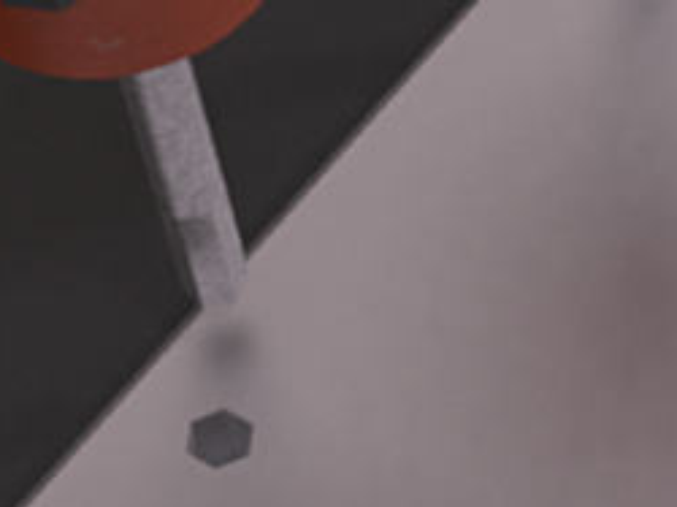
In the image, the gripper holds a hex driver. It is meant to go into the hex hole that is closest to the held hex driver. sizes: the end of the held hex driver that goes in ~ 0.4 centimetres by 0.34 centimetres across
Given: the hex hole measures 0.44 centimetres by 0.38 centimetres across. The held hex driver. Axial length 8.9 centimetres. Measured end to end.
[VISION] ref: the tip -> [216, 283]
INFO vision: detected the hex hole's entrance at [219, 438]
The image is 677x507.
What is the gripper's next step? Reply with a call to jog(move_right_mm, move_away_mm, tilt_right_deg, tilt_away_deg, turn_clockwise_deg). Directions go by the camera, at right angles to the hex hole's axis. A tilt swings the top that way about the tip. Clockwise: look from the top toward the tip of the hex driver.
jog(-1.5, -9.0, 3, 4, -14)
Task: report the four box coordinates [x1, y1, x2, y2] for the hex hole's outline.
[186, 409, 253, 467]
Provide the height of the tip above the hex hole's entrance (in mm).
2.9 mm
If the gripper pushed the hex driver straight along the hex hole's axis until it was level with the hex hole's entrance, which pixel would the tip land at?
[222, 312]
